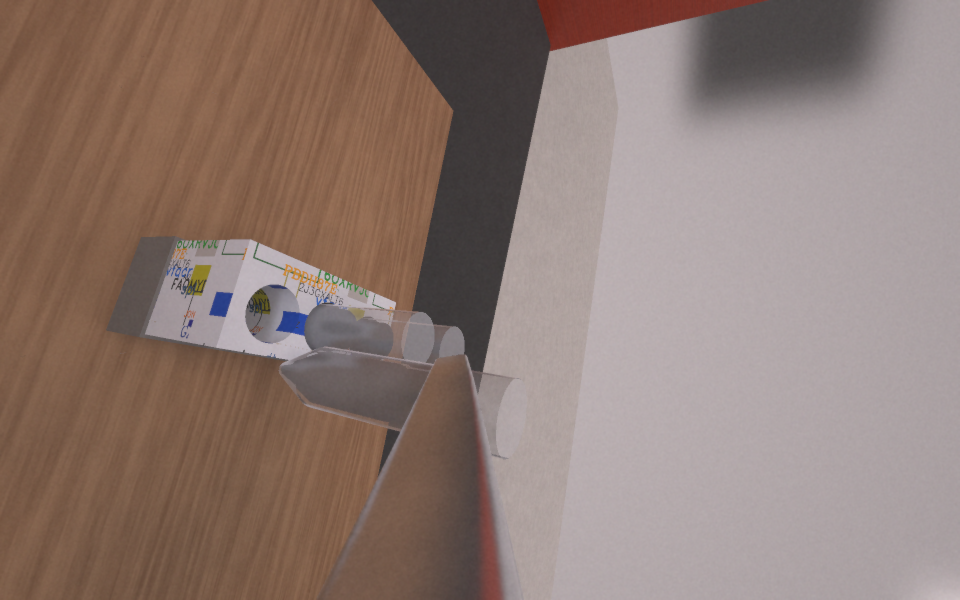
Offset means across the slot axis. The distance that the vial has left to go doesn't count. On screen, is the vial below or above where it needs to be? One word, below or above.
below
